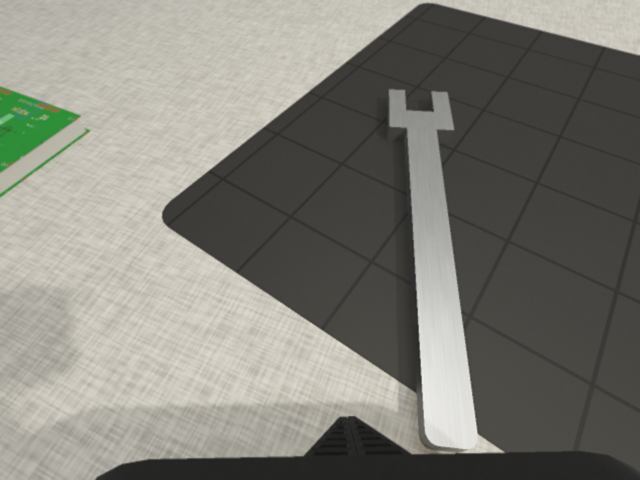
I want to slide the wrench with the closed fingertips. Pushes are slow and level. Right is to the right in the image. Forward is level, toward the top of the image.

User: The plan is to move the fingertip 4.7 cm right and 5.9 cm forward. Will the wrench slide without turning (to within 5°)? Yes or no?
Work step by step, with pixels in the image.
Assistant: The push goes from (347, 430) to (438, 296).
In the image, it goes mostly up.
The center of mass is at (425, 201).
The push's line passes right of the center of mass.
Pushing up, right of the center of mass, turns it counterclockwise.
Answer: No

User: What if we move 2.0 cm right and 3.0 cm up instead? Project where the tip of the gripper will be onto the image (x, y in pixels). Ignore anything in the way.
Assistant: (412, 415)

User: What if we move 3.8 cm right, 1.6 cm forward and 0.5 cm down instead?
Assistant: (432, 391)

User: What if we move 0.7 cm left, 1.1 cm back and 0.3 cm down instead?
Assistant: (330, 462)
